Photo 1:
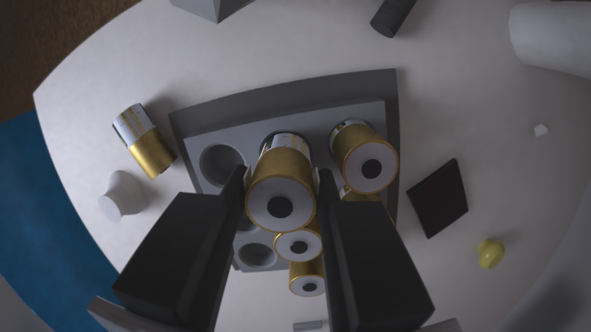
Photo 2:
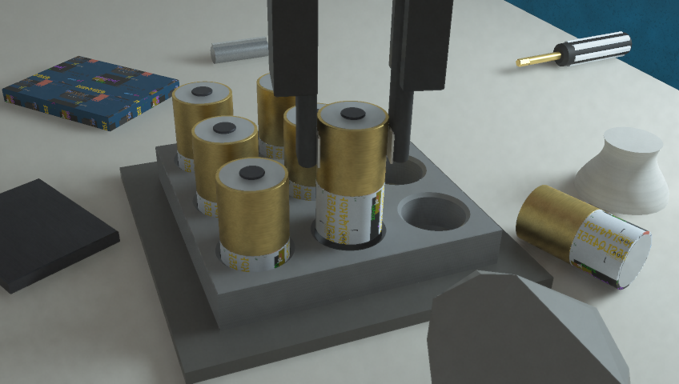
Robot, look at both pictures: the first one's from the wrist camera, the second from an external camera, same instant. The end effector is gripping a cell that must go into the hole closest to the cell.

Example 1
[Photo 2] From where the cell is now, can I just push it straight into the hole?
Yes. It's lined up and straight, so guide it straight in.

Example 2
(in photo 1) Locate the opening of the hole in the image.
(285, 155)

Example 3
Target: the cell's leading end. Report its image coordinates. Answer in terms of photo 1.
(285, 155)

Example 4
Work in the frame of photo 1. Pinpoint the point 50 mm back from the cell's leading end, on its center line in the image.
(281, 194)

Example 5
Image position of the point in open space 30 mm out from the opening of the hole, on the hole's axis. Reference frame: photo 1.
(283, 174)

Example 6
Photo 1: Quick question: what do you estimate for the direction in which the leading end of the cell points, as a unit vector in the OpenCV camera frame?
[0.00, -0.42, 0.91]

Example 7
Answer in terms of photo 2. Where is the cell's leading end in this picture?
(348, 226)

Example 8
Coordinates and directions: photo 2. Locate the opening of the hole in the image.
(348, 228)

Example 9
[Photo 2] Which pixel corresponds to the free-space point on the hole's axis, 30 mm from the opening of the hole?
(350, 176)

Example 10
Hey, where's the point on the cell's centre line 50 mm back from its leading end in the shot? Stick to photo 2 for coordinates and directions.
(352, 136)

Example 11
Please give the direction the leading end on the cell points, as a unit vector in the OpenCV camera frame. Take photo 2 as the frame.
[-0.03, 0.86, 0.51]

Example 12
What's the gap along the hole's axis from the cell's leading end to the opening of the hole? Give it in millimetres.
1.8 mm

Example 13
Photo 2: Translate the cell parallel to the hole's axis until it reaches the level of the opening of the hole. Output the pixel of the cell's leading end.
(348, 229)

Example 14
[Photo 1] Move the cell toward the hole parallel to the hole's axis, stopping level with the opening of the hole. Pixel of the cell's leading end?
(285, 154)
